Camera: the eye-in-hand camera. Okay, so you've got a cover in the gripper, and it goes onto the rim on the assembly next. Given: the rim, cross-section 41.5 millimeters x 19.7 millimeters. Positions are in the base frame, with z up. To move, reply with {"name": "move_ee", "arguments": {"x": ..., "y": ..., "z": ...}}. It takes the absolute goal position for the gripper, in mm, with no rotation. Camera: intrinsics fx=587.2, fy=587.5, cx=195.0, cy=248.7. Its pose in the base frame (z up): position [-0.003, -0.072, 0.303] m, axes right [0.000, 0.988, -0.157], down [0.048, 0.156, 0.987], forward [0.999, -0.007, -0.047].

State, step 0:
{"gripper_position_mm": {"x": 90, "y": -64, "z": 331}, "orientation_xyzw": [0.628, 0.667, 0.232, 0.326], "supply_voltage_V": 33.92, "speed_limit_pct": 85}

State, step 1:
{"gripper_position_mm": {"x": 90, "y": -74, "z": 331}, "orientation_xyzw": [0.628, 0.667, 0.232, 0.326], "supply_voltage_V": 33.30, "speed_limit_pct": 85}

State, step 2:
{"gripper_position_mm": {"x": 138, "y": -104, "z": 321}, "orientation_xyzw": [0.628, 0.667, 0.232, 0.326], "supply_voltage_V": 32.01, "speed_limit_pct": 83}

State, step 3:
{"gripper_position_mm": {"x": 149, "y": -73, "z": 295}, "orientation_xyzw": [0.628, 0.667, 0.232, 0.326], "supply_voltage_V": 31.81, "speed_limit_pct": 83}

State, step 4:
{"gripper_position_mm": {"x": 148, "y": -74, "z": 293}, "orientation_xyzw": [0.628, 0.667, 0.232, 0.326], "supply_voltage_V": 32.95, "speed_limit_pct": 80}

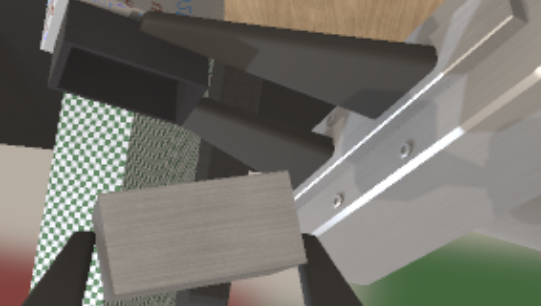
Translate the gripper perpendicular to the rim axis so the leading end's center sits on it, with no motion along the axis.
{"name": "move_ee", "arguments": {"x": 150, "y": -91, "z": 296}}

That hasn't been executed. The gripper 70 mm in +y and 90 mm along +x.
{"name": "move_ee", "arguments": {"x": 238, "y": -4, "z": 293}}
